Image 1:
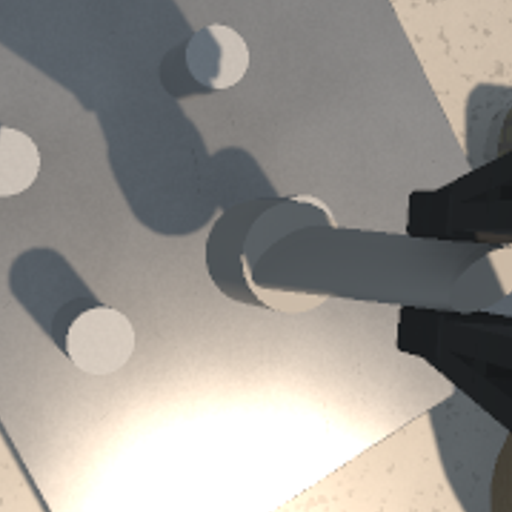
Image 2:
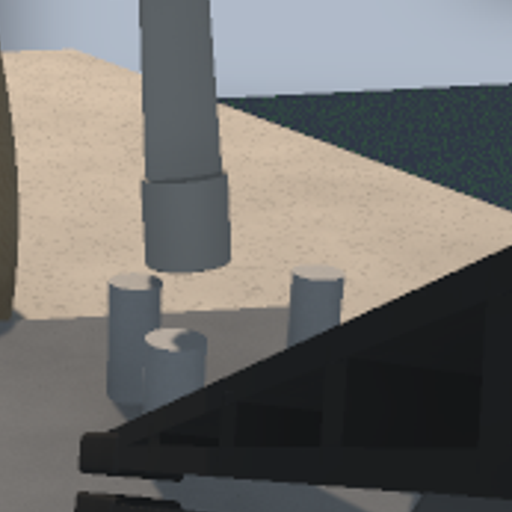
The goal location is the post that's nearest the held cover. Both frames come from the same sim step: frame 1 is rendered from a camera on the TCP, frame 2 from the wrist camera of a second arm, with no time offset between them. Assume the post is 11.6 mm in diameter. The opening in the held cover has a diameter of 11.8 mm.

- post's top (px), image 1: (304, 226)
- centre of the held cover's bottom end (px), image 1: (254, 252)
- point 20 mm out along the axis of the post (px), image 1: (338, 228)
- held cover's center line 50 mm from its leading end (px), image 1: (378, 266)
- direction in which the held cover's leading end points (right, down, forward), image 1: [-0.45, 0.03, 0.89]
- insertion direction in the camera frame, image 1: [-0.35, 0.05, 0.93]
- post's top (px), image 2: (135, 281)
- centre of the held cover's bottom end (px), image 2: (188, 262)
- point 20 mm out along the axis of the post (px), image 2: (138, 189)
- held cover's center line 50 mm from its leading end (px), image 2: (175, 18)
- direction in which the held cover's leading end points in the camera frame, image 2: [0.09, 0.93, 0.35]
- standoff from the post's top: 4.1 mm
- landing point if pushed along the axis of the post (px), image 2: (187, 280)
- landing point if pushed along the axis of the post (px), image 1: (248, 251)
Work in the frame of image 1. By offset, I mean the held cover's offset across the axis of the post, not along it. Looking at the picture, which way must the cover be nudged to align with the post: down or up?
Up
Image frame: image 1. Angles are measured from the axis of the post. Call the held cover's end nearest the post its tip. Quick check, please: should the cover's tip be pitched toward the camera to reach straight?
No
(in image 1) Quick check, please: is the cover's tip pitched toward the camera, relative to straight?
Yes
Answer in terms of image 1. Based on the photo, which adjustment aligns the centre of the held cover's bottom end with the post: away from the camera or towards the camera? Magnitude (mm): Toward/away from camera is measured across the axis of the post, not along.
away, 10.1 mm
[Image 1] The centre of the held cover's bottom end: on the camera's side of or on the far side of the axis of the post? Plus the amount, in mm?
camera's side, 10.1 mm
